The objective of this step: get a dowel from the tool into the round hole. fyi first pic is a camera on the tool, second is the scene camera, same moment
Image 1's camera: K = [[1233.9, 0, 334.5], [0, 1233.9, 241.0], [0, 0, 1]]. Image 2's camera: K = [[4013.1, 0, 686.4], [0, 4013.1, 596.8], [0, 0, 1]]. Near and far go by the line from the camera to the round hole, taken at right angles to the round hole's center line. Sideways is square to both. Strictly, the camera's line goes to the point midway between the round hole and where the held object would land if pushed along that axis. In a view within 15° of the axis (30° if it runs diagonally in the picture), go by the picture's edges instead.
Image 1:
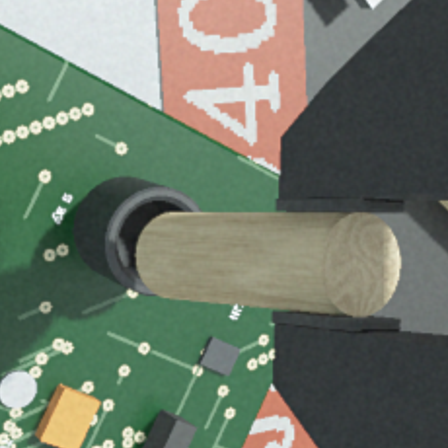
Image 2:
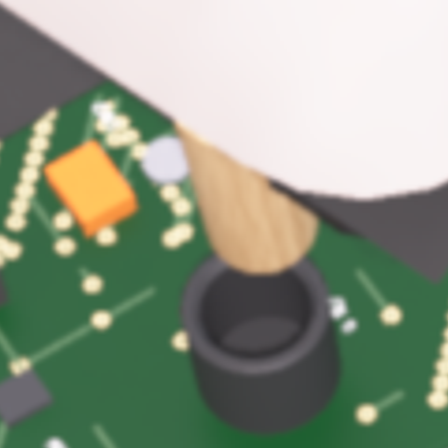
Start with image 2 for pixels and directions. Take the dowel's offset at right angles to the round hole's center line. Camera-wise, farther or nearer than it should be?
Farther
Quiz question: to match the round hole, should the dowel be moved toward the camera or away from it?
Toward it
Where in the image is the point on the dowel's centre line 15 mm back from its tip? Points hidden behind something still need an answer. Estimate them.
[249, 170]
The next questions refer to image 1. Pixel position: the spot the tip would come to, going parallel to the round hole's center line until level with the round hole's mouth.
[137, 240]
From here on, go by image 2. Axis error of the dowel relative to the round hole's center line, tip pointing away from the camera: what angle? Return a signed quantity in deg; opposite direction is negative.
+12
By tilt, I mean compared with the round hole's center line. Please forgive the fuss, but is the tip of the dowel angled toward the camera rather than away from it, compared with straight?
No
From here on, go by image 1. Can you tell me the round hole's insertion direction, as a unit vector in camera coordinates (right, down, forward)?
[-0.50, -0.15, 0.85]
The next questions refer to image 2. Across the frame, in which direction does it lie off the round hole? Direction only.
right
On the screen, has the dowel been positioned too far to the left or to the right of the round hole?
It has been positioned too far to the right.
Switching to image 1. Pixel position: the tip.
[173, 255]
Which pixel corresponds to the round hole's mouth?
[159, 242]
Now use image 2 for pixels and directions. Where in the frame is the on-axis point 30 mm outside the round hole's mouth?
[222, 152]
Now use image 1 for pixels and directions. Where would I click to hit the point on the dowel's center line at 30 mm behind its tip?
[316, 262]
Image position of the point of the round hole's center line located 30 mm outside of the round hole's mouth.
[253, 280]
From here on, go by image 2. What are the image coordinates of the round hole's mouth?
[254, 304]
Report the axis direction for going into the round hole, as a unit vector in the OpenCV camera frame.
[0.01, 0.43, 0.90]
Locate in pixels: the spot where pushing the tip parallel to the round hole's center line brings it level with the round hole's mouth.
[274, 282]
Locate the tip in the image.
[261, 219]
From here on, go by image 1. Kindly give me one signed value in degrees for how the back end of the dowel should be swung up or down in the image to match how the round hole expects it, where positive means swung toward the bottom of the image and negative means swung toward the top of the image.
+11°
